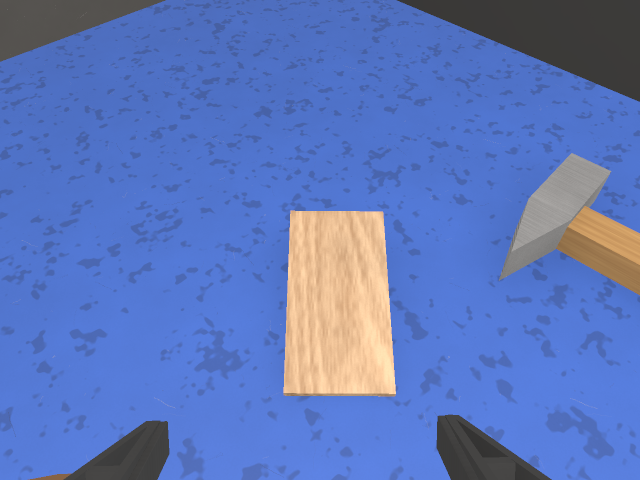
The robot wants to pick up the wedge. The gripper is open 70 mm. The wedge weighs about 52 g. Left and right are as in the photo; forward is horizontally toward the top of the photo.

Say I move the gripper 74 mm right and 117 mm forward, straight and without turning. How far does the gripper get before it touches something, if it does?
All the way
